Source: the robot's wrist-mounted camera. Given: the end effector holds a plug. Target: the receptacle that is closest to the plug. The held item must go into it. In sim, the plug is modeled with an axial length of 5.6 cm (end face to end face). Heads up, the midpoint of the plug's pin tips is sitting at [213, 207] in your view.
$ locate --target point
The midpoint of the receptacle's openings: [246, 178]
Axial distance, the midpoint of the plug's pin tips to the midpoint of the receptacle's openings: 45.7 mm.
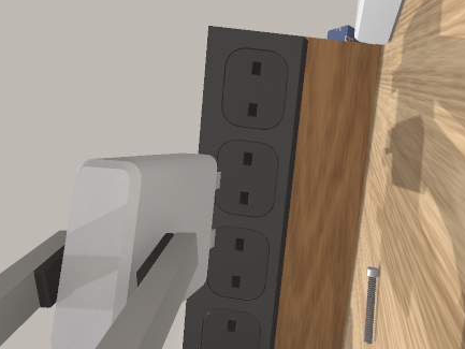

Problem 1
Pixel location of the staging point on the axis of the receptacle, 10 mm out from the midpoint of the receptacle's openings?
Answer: [240, 185]

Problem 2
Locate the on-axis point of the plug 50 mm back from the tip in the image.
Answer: [111, 250]

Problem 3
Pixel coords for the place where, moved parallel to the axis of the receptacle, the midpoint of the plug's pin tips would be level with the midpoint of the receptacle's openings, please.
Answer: [246, 170]

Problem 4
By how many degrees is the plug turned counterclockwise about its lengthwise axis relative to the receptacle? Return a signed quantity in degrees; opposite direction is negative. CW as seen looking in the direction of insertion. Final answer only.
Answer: 5

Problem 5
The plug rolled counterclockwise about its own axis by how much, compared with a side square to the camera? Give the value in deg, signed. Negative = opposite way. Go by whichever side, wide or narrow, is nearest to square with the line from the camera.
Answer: -26

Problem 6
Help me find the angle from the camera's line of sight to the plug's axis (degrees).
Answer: 29°

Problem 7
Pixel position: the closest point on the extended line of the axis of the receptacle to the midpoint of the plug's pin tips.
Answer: [212, 218]

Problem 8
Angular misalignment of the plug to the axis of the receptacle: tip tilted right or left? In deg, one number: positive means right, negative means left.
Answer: 6

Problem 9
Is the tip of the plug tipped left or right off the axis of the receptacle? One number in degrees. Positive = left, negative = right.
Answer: -6

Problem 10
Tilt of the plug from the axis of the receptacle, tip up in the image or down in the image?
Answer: Down

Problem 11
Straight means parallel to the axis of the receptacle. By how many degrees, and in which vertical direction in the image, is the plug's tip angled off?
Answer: 13° down

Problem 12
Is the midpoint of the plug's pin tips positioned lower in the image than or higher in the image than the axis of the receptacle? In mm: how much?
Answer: Higher, 4.3 mm

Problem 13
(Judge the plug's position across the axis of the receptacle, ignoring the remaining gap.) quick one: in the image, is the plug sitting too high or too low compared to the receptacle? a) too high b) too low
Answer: a
